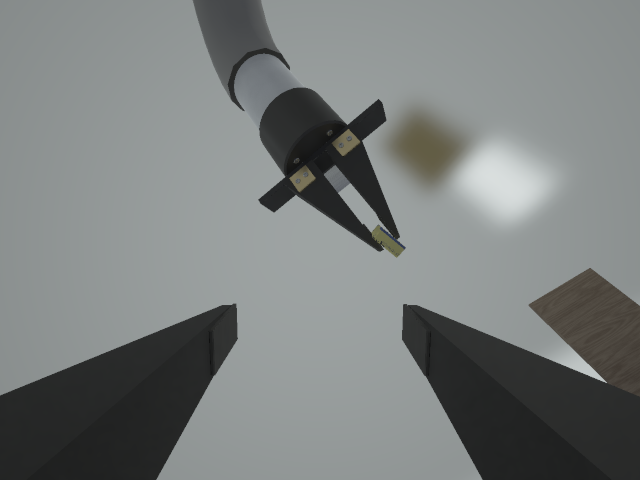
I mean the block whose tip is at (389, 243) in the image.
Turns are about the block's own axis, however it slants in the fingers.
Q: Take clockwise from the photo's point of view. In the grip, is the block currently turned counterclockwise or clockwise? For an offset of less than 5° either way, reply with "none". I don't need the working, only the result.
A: counterclockwise

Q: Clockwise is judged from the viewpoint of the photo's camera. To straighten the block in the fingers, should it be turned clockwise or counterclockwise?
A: clockwise
